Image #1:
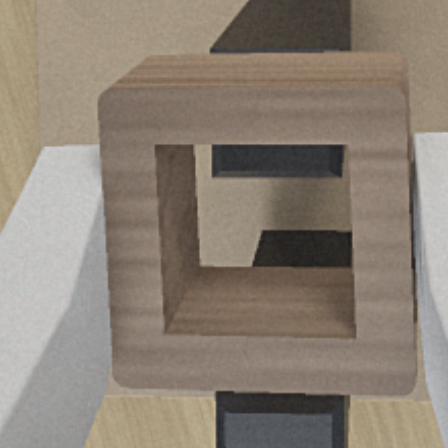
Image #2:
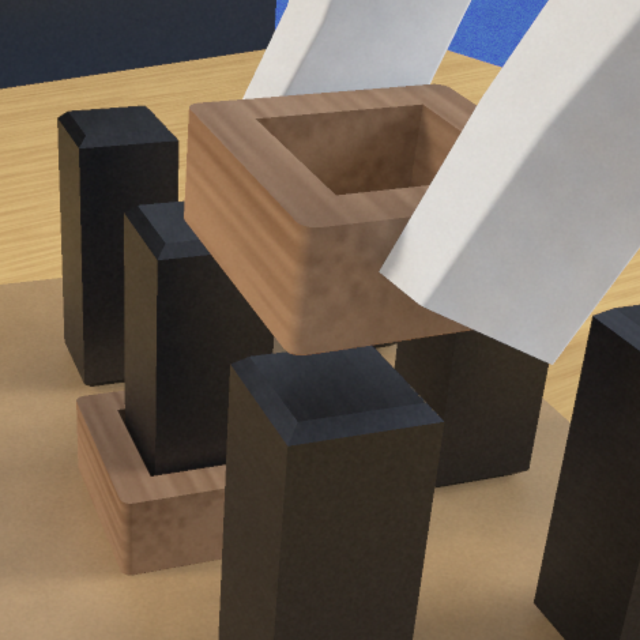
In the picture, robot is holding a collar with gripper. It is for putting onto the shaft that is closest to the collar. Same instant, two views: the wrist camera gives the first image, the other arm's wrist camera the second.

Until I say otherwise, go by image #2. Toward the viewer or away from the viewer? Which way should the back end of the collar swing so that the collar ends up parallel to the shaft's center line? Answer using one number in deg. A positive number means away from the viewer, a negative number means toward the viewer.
3
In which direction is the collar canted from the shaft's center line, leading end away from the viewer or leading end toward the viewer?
Away
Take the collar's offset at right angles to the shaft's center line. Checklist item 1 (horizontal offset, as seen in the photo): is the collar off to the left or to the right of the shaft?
Right
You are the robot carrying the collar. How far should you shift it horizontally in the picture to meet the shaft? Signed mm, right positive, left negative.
-2.8 mm
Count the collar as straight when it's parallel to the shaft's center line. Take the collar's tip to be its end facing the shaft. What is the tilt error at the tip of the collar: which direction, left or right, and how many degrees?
Left, 2°
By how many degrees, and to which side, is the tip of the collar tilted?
2° to the left
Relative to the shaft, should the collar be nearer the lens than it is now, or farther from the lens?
Nearer
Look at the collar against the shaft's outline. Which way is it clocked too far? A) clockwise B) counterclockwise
B
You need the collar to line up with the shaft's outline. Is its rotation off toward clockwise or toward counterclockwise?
It's off toward counterclockwise.
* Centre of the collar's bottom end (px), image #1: (278, 184)
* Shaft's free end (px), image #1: (274, 117)
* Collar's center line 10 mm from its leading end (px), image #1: (264, 217)
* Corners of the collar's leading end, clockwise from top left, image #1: (142, 54), (407, 50), (417, 317), (155, 312)
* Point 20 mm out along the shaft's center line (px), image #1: (256, 168)
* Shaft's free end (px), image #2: (334, 378)
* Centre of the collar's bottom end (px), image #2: (367, 262)
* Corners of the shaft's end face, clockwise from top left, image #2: (249, 356), (366, 340), (425, 402), (297, 421)
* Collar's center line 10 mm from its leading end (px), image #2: (377, 191)
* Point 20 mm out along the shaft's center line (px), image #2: (347, 239)
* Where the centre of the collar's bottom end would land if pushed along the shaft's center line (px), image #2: (356, 366)
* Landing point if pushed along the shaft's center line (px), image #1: (289, 144)
